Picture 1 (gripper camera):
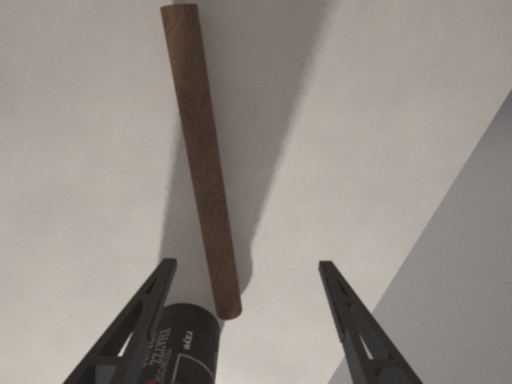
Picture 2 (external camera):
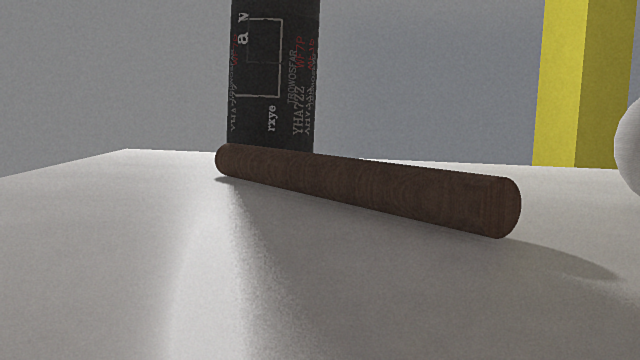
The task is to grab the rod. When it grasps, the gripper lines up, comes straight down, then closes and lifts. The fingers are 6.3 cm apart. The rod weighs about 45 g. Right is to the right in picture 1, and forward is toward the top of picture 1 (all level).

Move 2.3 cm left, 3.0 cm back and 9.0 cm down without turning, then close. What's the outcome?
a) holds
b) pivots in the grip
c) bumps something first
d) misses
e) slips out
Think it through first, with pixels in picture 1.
Open fingertips: (173, 226) and (261, 228)
Their height above the table: 1.1 cm
Way in: clear.
The fingers overlap it by 1.0 cm from their tips.
Width at the pads: 2.1 cm
Once gripped, the pads press on it about 10° from head-on.
Weight: about 45 g
Center of mass: (208, 185), 3.2 cm horizontally from the middle of where it's gripped
The pads can hold that.
Answer: a
